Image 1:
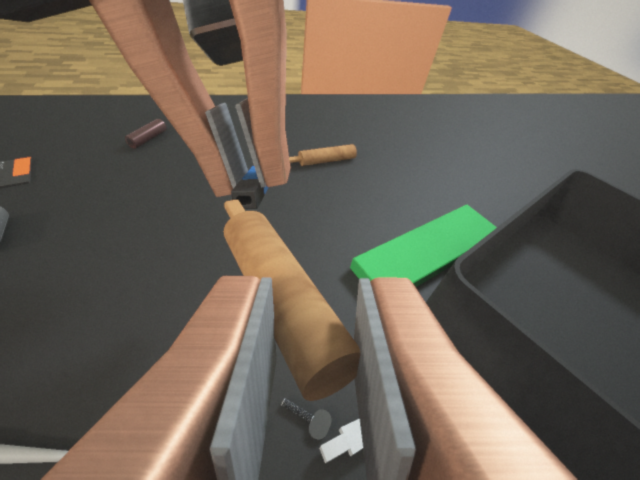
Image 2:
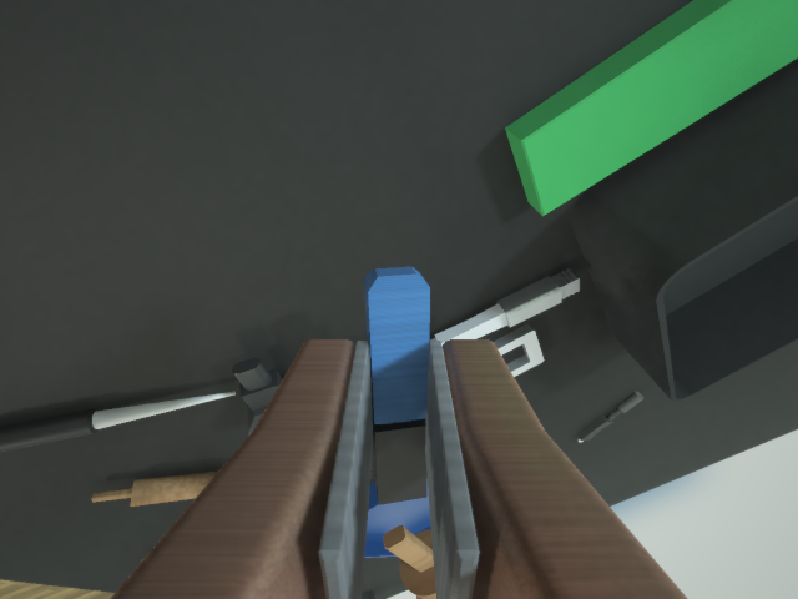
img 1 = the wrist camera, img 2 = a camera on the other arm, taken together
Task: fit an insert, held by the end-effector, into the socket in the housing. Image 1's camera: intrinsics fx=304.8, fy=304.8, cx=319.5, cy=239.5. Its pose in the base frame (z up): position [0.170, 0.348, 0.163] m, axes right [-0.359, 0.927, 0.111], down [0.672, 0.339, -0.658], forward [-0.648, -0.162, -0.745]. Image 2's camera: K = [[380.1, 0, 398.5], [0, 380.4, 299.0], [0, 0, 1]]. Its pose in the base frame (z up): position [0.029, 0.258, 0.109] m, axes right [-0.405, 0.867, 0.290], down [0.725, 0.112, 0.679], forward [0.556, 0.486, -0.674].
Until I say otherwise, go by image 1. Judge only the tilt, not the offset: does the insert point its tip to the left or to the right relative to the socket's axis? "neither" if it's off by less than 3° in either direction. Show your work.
Tip at [231, 204]
50 mm back along its center line: [292, 305]
If it were straight, that would be at [165, 291]
The difference has a component of 112.8 px to the right
At about 4.77 px/mm, that's 112.8 / 4.77 = 23.6 mm
Its rear end leans asin(23.6 / 50) = 28° that way, so its tip points to the left
Answer: Left

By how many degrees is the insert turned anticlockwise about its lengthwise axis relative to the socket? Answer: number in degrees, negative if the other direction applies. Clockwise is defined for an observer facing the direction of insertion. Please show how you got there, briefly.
Across its tip, its midline runs from [224, 205] to [238, 202]
Matched to the socket, that would run from [224, 206] to [238, 202]
So it's rolled about 2° clockwise
Answer: -2

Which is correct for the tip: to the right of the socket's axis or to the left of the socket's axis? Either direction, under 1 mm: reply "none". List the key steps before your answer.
Tip at [231, 204], socket at [244, 200]
Gap along the axis ≈ 10.5 mm
Pushed straight in, it lands at [238, 194]
Its miss has a component of 4.6 px to the left
Scale that way ≈ 2.69 px/mm
Offset = 4.6 / 2.69 = 1.7 mm
Answer: Left

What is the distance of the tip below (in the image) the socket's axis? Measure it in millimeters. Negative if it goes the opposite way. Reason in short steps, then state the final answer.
Tip at [231, 204], socket at [244, 200]
Gap along the axis ≈ 10.5 mm
Pushed straight in, it lands at [238, 194]
Its miss has a component of 5.8 px toward the top of the picture
Scale that way ≈ 2.59 px/mm
Offset = 5.8 / 2.59 = 2.2 mm
Answer: -2.2

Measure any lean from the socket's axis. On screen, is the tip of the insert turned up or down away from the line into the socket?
up
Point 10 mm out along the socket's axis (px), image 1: [237, 209]
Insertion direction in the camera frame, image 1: [-0.01, -0.44, 0.90]
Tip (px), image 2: [394, 536]
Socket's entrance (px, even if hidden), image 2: [399, 486]
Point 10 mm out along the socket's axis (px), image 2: [400, 523]
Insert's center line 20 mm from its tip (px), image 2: [433, 566]
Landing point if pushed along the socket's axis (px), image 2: [392, 498]

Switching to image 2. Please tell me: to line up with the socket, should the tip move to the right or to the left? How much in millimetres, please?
Right, 1.3 mm
